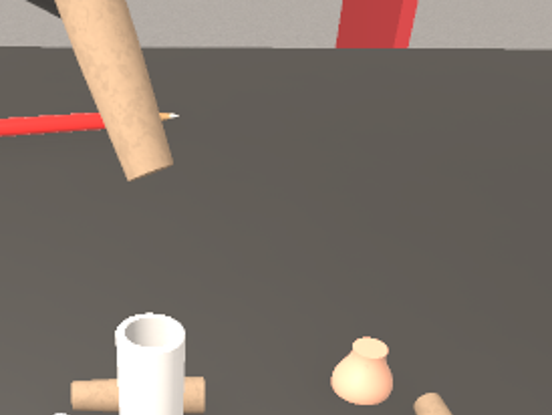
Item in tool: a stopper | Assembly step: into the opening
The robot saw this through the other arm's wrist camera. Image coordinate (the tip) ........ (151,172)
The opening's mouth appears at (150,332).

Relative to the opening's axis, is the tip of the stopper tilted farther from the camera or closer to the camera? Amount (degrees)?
26 degrees closer
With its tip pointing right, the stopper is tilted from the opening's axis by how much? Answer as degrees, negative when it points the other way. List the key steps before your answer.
Tip at (151,172)
20 mm back along its center line: (111,61)
If it were straight, that would be at (150,57)
The difference has a component of 39.6 px left
At about 5.64 px/mm, that's 39.6 / 5.64 = 7.0 mm
Its back end leans asin(7.0 / 20) = 20° that way, so its tip points right
=> +20
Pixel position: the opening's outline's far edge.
(150,317)
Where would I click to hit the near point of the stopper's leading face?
(147,172)
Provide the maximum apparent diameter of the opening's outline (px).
53
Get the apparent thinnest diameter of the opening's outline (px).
30
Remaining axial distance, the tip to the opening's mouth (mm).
35.9 mm
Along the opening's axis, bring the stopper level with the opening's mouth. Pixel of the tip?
(152,330)
